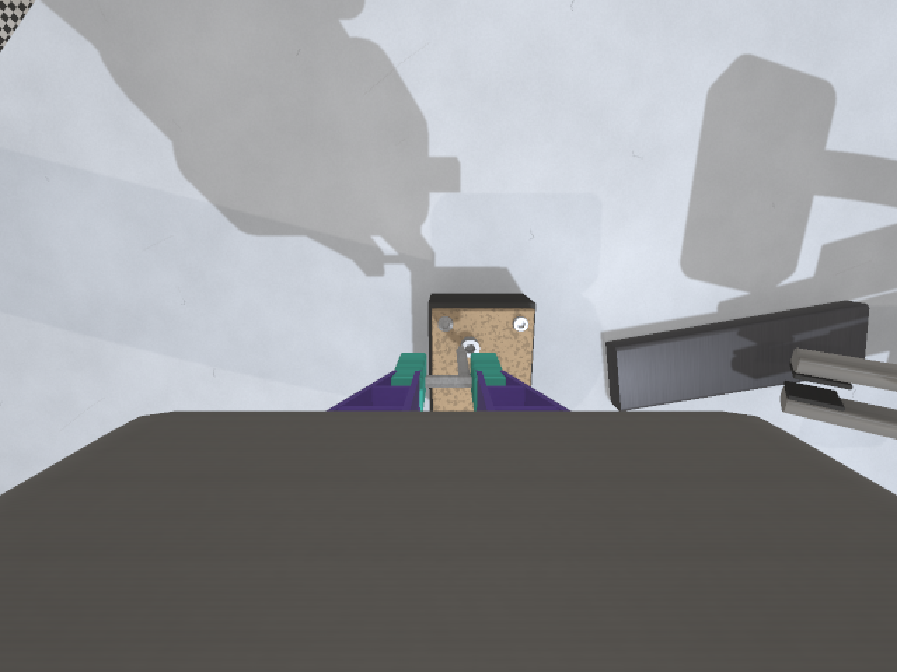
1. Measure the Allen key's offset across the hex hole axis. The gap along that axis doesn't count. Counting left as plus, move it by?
-3.6 mm
